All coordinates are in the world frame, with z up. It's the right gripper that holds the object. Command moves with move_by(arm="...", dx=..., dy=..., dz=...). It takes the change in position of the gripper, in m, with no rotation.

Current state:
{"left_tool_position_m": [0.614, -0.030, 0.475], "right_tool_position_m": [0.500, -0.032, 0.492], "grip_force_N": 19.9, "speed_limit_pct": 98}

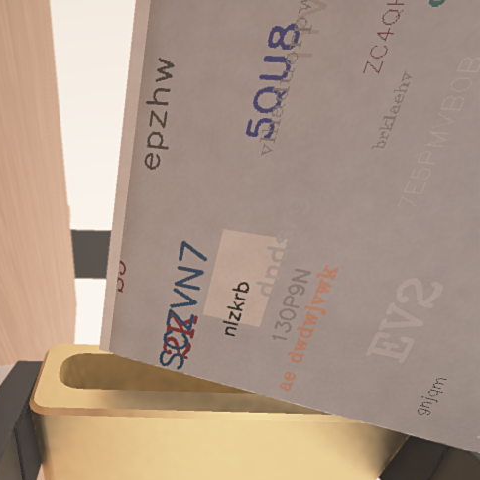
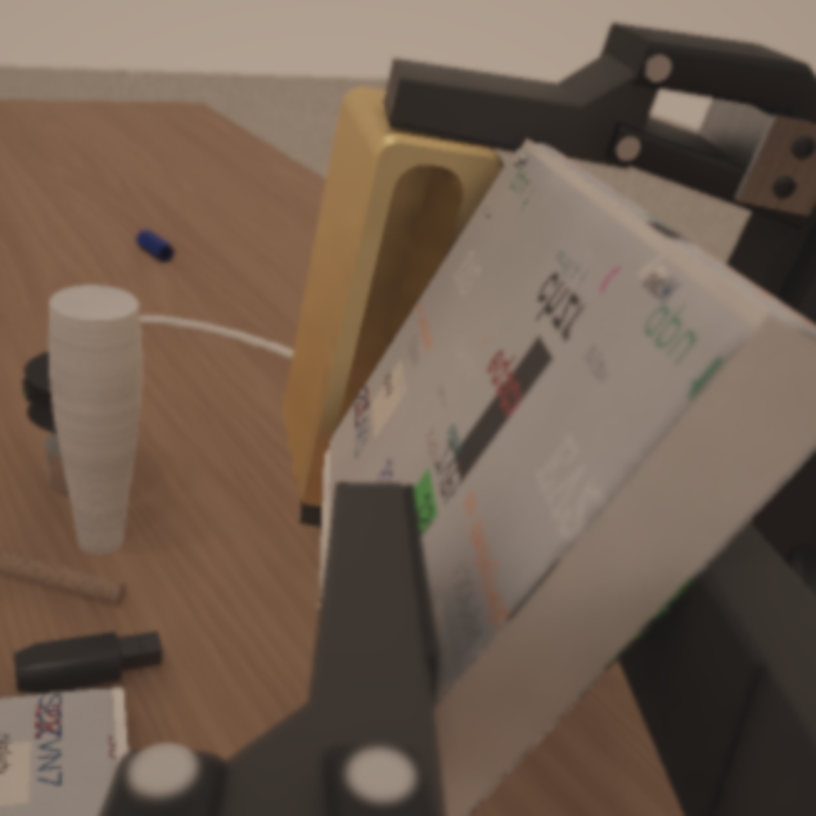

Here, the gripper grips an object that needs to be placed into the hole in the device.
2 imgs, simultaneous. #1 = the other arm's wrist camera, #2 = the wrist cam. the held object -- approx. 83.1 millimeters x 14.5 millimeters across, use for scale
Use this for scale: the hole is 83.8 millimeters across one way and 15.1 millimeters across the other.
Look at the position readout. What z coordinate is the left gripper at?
0.475
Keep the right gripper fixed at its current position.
move_by(arm="right", dx=0.000, dy=0.000, dz=0.000)
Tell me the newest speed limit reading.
98%
